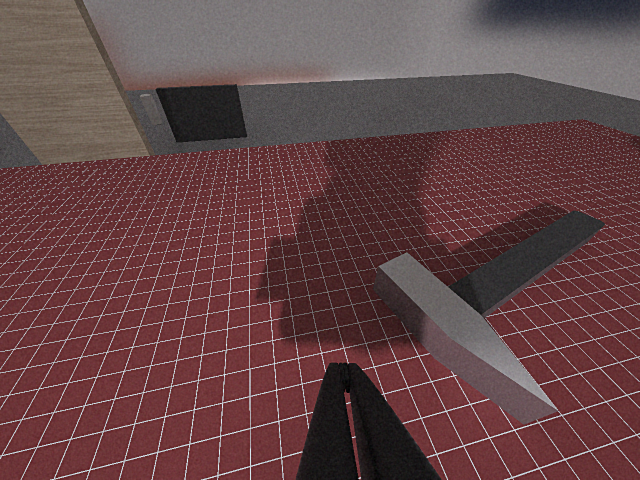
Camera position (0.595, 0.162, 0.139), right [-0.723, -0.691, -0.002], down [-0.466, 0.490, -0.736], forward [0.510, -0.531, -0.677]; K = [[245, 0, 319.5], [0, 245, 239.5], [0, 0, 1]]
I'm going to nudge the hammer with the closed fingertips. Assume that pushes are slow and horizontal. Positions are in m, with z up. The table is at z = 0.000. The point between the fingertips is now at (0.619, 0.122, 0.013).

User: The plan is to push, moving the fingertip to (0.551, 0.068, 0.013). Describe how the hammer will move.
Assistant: It slides, and turns counterclockwise by about 15° (seen from above).
